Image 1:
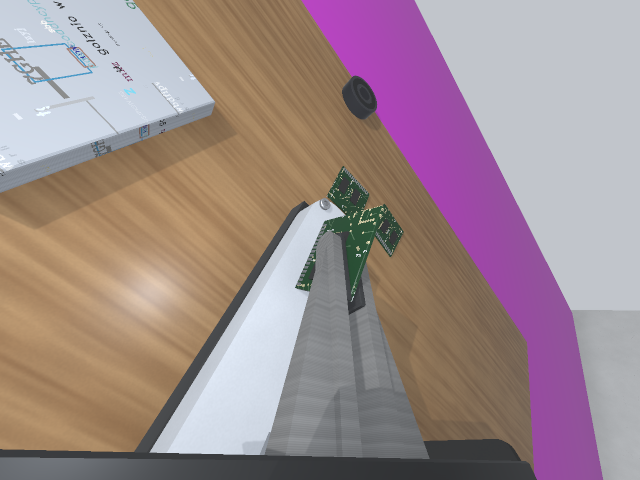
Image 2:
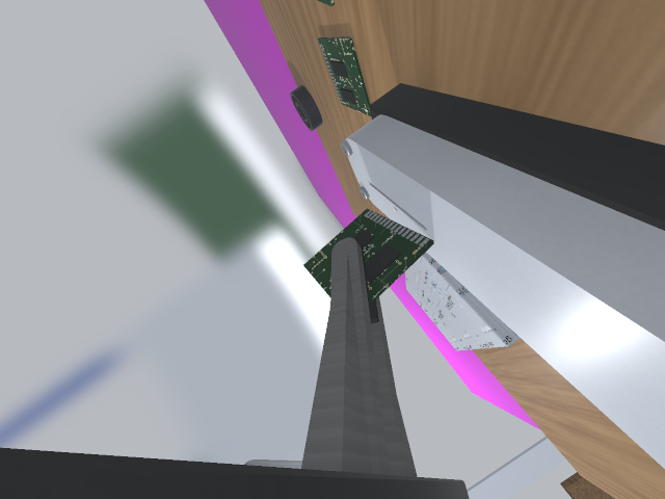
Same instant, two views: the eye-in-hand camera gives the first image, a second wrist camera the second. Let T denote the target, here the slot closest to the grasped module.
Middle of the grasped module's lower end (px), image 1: [311, 253]
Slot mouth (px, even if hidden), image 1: [319, 254]
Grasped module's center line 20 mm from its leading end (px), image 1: [337, 251]
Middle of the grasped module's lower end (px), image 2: [396, 223]
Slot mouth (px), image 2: [393, 202]
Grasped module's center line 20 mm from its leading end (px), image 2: [357, 258]
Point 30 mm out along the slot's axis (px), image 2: [327, 249]
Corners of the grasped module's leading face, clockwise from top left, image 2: [367, 208], [433, 240], [434, 243], [368, 210]
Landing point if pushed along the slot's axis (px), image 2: [402, 218]
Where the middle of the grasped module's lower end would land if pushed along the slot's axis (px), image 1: [307, 254]
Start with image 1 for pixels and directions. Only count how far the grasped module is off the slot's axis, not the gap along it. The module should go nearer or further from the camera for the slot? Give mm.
Further, 7 mm.
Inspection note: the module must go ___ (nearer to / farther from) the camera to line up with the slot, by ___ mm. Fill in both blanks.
Farther from, 7 mm
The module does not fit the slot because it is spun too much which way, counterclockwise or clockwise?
counterclockwise
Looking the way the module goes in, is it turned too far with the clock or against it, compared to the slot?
Against it
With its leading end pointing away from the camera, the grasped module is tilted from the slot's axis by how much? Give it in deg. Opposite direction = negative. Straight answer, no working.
7
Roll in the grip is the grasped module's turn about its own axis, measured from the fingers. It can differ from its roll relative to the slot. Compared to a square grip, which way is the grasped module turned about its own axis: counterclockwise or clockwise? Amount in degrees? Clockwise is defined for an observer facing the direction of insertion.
3° clockwise
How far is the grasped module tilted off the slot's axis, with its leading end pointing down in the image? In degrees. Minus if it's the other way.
-7
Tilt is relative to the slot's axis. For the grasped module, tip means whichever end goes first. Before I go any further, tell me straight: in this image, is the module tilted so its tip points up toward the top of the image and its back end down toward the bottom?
Yes
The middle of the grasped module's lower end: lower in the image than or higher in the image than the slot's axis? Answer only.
Higher
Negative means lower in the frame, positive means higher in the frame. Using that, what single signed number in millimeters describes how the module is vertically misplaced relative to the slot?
+2 mm
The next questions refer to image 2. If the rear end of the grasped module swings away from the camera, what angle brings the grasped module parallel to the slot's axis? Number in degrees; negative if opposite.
7
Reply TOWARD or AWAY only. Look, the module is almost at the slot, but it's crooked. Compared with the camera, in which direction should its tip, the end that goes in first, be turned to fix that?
TOWARD
